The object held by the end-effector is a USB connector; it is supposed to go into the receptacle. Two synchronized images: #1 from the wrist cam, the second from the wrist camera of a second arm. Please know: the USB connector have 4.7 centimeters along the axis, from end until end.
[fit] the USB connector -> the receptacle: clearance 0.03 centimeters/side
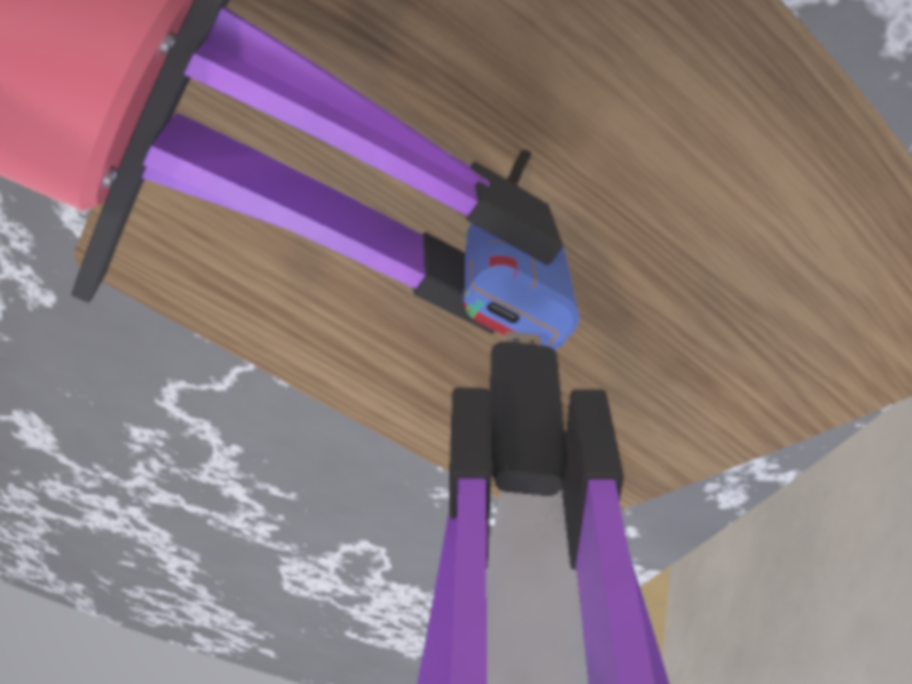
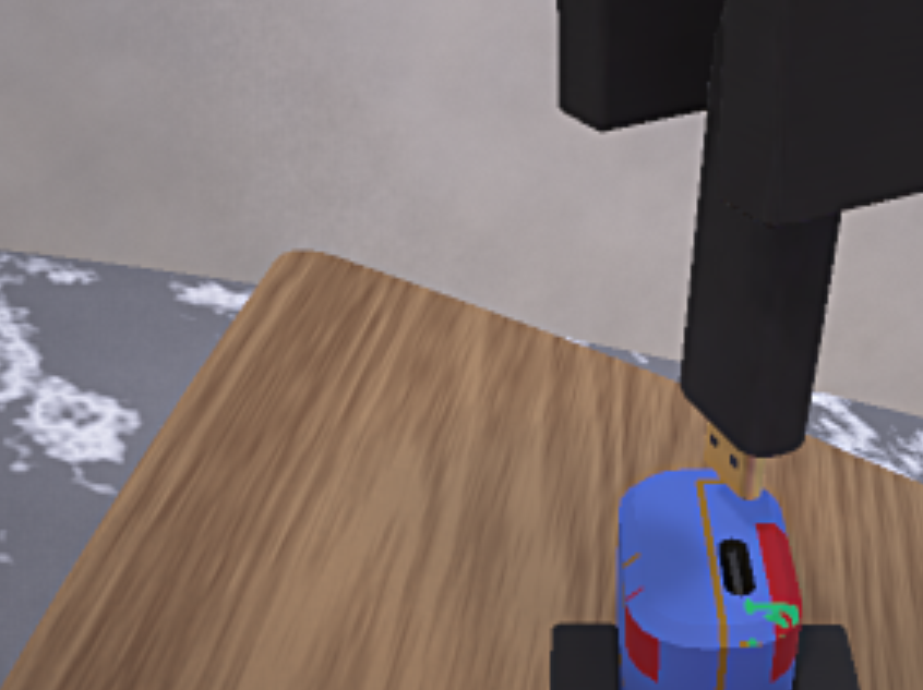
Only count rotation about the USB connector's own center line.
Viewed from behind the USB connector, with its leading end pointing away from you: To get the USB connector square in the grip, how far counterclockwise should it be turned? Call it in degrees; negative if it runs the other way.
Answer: 6
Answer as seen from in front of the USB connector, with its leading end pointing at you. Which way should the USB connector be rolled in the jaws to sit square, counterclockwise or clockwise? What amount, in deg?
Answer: 6 degrees clockwise
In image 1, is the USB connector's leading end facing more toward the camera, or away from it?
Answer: Away
